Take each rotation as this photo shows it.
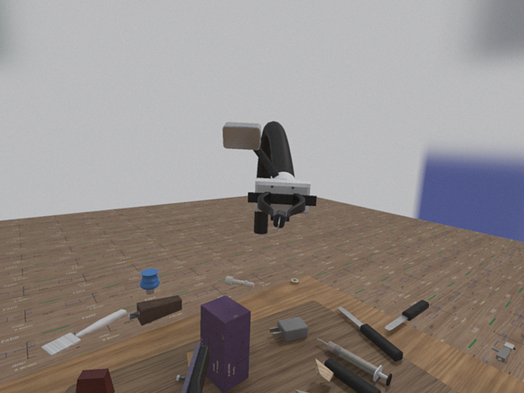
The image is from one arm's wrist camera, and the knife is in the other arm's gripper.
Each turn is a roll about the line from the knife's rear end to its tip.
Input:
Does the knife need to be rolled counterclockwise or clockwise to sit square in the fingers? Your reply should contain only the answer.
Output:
counterclockwise
